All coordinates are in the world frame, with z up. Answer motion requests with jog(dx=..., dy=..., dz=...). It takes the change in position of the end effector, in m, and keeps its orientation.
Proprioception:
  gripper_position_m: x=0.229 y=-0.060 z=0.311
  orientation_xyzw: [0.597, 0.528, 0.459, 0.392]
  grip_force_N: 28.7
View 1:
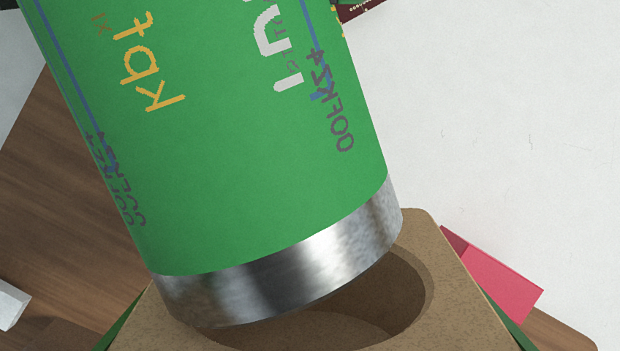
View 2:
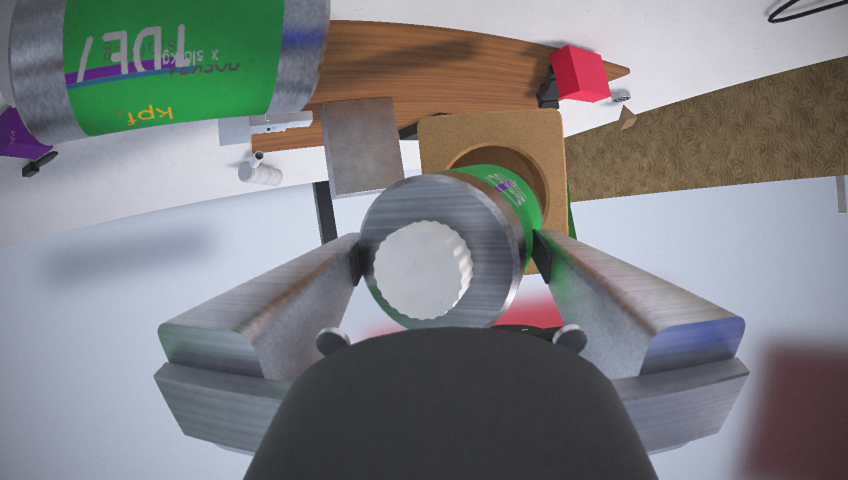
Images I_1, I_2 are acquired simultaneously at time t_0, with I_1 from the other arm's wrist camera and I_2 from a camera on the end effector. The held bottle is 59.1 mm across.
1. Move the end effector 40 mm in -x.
jog(dx=-0.040, dy=0.000, dz=0.000)
